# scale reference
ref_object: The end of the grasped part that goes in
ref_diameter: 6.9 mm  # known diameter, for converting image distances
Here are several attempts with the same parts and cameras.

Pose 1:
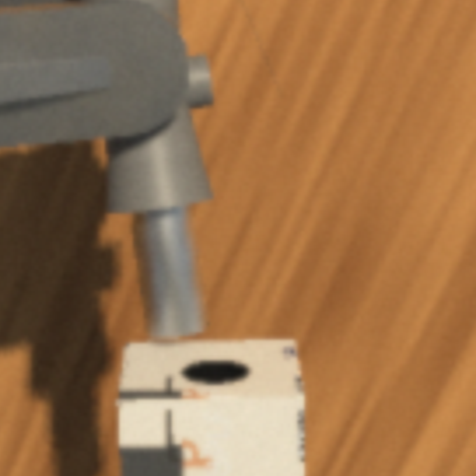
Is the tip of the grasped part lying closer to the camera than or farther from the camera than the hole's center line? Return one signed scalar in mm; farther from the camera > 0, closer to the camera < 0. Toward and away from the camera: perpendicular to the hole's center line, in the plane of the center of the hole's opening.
9.9

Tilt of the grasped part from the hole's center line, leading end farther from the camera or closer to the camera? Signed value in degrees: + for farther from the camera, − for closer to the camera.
-11

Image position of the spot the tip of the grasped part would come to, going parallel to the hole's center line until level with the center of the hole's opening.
[178, 340]

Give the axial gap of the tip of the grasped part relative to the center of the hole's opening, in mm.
0.9

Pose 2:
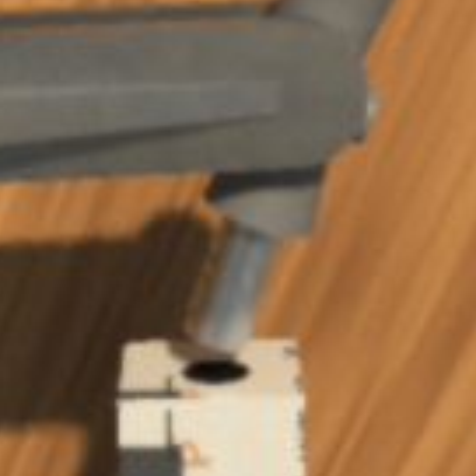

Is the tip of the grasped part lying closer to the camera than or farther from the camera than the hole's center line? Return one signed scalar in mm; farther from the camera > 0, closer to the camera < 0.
0.1

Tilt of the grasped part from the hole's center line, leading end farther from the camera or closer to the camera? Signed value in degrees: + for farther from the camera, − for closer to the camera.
2

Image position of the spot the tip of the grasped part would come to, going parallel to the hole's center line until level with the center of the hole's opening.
[215, 371]

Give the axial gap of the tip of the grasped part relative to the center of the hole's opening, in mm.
3.8

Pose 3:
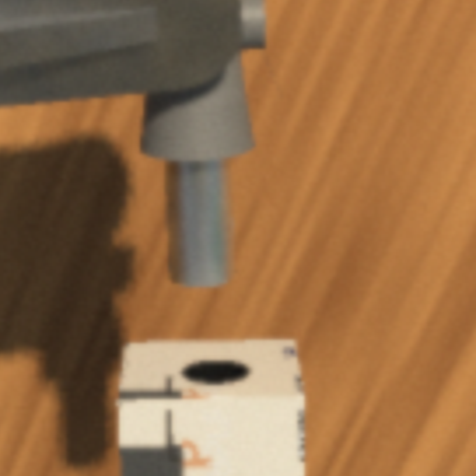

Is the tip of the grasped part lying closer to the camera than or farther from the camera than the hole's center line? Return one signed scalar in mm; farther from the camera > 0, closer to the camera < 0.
4.2

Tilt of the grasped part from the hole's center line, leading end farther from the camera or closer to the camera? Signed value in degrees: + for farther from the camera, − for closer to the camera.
1

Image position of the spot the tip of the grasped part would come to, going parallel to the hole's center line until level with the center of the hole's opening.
[203, 357]

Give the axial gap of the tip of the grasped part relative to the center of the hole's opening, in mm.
8.9

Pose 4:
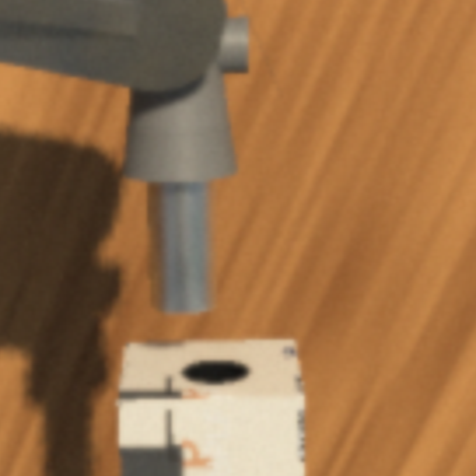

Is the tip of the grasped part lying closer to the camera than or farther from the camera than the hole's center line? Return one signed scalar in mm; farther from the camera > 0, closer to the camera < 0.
1.9

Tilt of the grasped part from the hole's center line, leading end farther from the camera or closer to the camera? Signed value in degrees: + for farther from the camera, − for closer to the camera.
-4

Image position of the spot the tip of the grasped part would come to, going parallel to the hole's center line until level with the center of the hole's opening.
[185, 366]

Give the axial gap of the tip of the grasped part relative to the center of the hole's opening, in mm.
6.6

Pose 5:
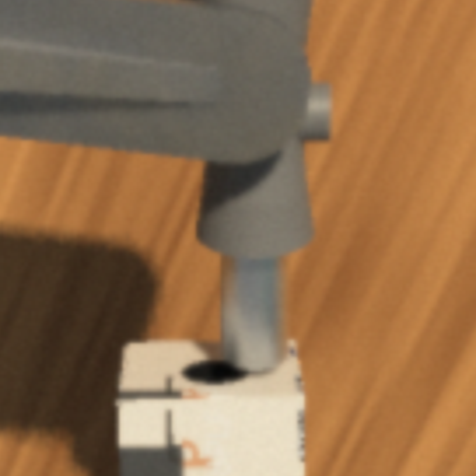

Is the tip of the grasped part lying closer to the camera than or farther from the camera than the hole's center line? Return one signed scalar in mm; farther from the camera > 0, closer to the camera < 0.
0.1

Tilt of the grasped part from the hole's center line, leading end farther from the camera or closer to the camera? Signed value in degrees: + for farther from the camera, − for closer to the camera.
10

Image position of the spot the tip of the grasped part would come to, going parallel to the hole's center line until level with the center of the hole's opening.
[254, 370]

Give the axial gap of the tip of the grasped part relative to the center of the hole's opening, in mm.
1.8

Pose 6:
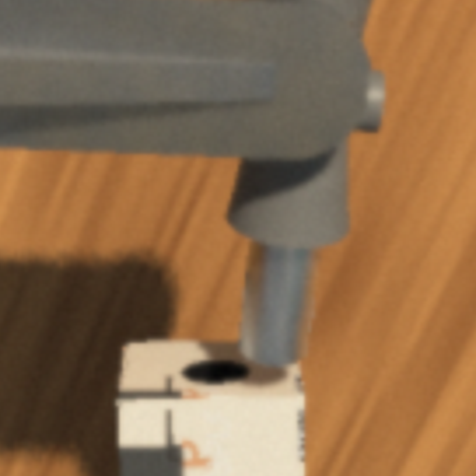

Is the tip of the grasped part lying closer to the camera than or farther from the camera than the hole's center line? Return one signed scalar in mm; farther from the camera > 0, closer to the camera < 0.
-6.2

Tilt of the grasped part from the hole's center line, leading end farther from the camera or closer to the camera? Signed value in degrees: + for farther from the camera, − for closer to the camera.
9

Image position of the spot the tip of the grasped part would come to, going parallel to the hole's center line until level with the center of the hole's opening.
[273, 393]

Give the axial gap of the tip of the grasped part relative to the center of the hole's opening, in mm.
4.6

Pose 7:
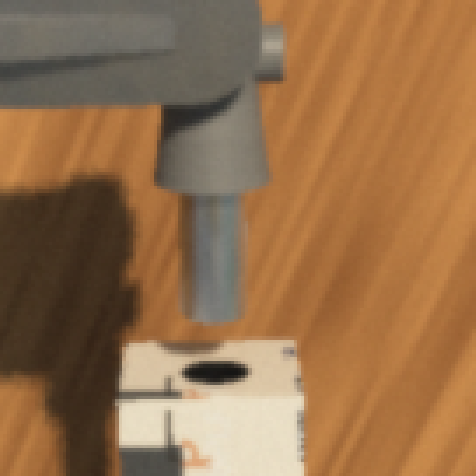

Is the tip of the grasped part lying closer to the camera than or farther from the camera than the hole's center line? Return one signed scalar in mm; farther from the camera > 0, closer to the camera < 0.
0.0

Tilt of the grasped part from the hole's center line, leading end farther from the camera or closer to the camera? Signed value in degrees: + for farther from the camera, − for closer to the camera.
0

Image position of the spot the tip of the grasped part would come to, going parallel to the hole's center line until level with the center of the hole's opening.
[215, 371]

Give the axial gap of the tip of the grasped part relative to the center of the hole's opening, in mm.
6.4

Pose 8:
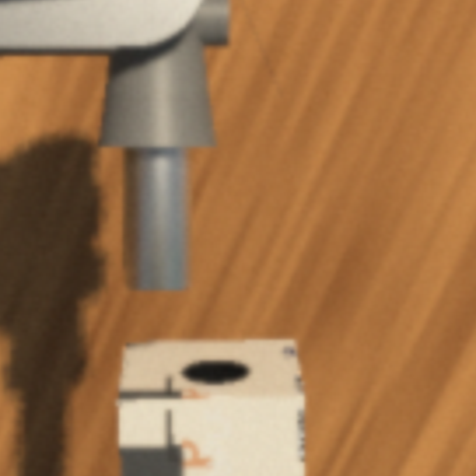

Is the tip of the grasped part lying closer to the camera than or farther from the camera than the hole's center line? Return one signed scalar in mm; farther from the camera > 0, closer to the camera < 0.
-3.5

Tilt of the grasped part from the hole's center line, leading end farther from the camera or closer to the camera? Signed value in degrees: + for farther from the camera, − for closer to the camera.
-12

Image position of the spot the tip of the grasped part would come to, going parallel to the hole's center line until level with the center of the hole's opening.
[160, 385]

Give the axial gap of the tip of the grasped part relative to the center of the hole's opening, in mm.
10.3
